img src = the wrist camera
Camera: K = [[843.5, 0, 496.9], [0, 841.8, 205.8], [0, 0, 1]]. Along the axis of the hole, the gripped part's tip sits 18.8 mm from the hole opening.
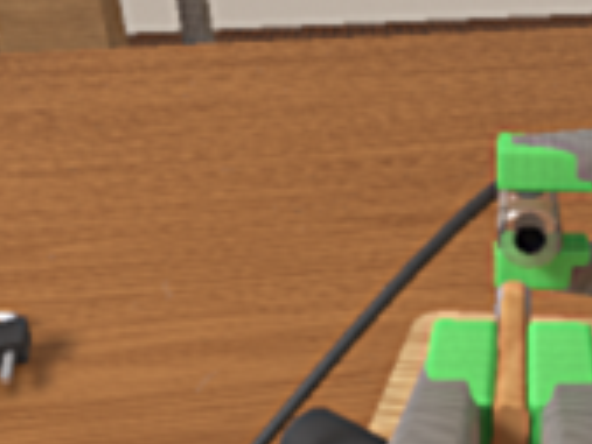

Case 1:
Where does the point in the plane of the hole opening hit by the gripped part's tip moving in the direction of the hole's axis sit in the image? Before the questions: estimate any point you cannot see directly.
(515, 236)
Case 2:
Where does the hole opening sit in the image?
(529, 239)
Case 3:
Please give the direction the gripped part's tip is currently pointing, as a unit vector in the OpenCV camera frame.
[0.03, -0.38, 0.92]
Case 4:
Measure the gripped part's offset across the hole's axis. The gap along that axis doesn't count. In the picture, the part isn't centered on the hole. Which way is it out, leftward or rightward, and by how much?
Leftward, 2.2 mm
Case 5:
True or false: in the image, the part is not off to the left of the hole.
False
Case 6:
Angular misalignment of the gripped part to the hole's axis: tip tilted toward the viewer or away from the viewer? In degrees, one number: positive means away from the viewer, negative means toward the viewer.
+0.1
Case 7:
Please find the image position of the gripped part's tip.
(514, 294)
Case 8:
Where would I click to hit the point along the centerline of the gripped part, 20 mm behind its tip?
(511, 380)
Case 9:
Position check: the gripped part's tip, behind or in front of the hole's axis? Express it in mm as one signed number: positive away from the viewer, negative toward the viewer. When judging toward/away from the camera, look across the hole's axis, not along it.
-0.6
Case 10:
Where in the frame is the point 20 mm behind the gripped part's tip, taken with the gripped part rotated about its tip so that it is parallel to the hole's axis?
(511, 380)
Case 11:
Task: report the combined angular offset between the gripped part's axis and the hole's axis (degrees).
0.1
